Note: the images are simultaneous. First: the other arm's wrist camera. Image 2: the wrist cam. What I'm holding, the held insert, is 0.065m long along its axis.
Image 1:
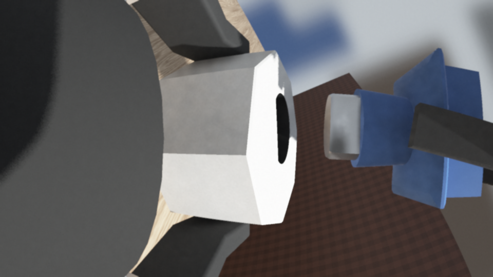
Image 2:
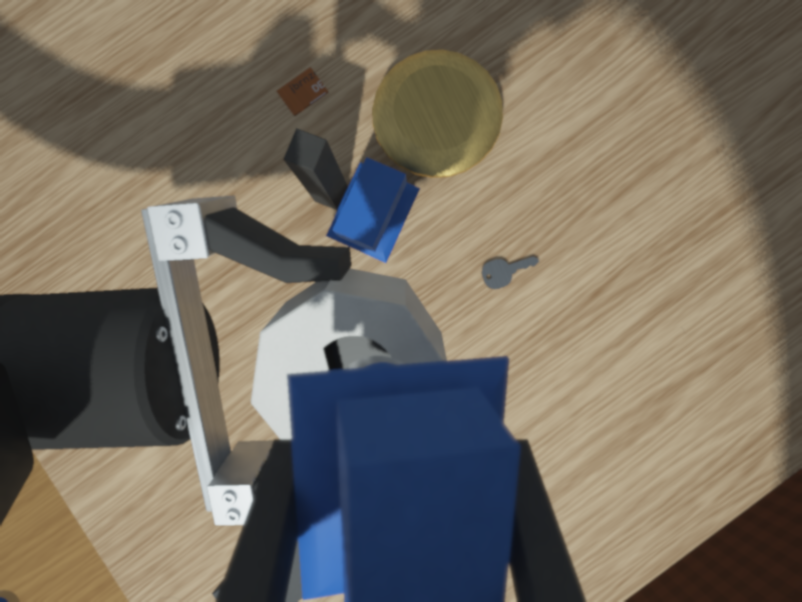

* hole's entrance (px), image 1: x=282, y=128
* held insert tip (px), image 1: x=327, y=126
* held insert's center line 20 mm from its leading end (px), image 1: x=376, y=129
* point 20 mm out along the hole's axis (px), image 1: x=336, y=127
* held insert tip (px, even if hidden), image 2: x=373, y=394
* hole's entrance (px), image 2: x=354, y=374
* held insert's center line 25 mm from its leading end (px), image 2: x=389, y=444
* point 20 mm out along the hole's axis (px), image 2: x=347, y=404
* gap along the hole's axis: 16.4 mm
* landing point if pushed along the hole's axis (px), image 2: x=377, y=370
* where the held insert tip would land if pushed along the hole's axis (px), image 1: x=286, y=126
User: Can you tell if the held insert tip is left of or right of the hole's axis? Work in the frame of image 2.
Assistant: right
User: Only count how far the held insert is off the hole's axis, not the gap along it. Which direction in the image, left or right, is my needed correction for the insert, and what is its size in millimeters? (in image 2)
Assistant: Left, 6.8 mm
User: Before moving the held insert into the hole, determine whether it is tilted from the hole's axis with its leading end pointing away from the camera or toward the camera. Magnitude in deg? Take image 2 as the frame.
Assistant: 0°
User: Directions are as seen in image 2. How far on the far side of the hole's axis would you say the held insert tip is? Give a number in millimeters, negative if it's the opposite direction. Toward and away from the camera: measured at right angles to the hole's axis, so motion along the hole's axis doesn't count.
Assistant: -2.9
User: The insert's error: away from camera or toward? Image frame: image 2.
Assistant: Toward the camera.
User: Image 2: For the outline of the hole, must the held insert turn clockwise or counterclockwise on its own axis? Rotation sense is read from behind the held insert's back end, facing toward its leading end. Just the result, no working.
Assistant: counterclockwise
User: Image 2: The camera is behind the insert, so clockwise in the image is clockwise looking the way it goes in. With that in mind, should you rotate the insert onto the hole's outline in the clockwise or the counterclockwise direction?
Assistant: Rotate it in the counterclockwise direction.
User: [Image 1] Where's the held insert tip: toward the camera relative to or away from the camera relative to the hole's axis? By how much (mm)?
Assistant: away, 7.4 mm
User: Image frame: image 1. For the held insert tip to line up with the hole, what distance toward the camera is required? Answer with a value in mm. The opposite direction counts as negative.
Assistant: 7.4
